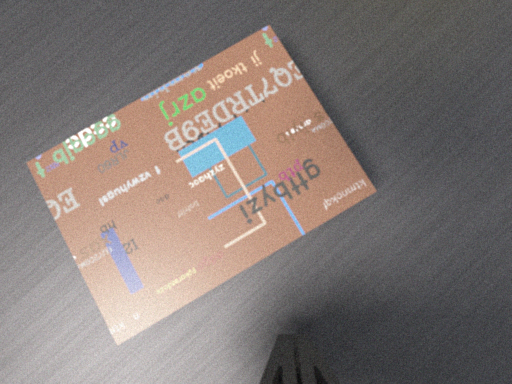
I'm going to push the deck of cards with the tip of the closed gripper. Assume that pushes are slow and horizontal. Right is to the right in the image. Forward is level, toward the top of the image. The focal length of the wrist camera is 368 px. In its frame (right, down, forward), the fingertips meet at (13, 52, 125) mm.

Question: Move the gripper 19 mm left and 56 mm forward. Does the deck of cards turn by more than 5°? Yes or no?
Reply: Yes

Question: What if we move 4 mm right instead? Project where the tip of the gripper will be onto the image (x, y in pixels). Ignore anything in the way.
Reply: (306, 345)

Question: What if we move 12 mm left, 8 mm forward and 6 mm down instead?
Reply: (257, 316)
